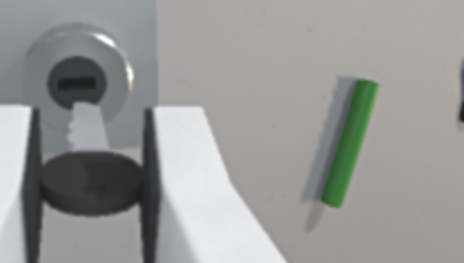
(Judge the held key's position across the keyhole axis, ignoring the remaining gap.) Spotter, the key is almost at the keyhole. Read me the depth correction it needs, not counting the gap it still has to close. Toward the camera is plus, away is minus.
+2.0 mm
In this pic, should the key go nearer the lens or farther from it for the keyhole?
Nearer
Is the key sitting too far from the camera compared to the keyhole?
Yes
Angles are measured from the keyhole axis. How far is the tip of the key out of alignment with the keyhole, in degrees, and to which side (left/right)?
2 degrees, left
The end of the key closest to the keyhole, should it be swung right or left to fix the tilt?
It should be swung right.
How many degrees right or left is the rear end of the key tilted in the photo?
2° right.
